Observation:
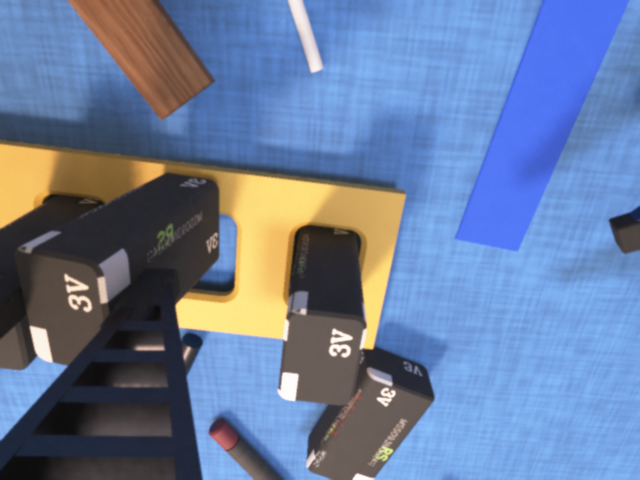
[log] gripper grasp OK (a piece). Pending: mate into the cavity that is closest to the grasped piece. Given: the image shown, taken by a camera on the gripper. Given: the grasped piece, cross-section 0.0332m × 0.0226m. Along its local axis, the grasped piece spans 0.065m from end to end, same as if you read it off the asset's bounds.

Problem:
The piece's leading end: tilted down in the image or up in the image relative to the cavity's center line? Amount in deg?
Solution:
Down, 1 deg

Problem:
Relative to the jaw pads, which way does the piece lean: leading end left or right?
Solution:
Right

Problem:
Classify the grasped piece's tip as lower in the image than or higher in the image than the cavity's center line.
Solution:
Higher

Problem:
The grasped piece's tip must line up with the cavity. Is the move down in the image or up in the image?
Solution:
Down

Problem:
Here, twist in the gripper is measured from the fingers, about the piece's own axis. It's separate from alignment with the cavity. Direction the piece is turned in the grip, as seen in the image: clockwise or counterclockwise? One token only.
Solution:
clockwise

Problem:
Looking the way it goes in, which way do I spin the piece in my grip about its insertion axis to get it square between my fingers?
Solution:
Counterclockwise

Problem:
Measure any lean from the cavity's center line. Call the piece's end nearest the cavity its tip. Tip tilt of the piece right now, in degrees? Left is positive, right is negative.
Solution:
-10°

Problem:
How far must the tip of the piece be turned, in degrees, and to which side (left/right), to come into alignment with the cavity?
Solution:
10 degrees, left

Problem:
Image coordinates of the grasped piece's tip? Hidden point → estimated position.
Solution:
[191, 218]

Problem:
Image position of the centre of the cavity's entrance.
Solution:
[201, 257]

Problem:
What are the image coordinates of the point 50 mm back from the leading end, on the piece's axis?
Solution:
[105, 284]

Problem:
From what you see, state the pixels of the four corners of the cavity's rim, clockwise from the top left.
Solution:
[167, 209], [237, 217], [233, 300], [169, 293]

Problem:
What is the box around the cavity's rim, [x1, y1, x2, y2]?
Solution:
[167, 209, 237, 300]

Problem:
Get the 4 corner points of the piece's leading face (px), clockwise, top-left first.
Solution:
[163, 173], [218, 182], [217, 260], [167, 250]

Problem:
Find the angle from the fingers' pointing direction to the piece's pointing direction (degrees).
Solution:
11 deg

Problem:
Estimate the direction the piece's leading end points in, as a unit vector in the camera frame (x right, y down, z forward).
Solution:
[0.20, -0.40, 0.90]

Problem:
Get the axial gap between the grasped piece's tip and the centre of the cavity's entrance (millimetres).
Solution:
2 mm

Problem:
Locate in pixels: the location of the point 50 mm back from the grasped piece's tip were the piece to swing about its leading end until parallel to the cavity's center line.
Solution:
[137, 289]

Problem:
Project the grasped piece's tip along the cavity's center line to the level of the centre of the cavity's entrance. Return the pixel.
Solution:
[193, 215]
